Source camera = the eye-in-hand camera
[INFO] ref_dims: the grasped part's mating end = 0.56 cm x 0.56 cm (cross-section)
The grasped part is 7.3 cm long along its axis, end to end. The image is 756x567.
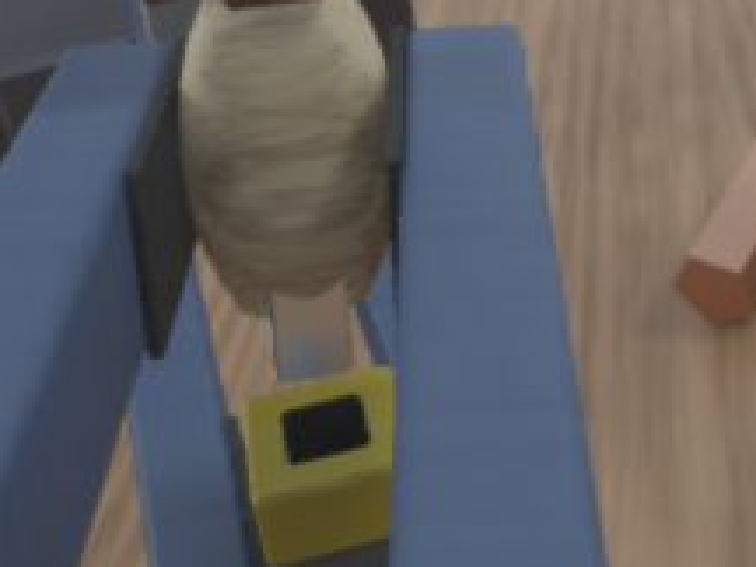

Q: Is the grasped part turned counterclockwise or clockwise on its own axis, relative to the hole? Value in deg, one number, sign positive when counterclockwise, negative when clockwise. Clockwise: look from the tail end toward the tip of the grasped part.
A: 0.9
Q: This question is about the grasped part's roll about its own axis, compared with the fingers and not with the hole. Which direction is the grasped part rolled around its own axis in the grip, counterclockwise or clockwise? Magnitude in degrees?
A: 11.5° counterclockwise
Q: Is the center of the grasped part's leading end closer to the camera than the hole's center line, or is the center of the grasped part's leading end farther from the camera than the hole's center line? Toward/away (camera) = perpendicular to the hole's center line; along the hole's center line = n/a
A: closer
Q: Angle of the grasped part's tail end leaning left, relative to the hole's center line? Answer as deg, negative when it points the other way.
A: -5.8
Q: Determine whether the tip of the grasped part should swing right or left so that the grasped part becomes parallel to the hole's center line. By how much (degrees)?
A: 5.8° right
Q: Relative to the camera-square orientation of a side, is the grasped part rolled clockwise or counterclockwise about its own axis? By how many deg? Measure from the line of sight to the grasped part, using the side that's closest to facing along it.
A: 3.7° counterclockwise
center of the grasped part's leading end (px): (311, 356)
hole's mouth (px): (324, 428)
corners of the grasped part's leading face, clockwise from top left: (269, 340), (343, 328), (355, 372), (277, 386)
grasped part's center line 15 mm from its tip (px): (292, 170)
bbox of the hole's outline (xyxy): [280, 392, 371, 466]
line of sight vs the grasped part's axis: 55.3°
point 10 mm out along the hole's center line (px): (300, 317)
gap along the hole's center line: 8.6 mm
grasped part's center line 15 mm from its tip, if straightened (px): (271, 175)
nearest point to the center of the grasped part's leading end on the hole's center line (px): (303, 334)
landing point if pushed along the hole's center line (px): (332, 452)
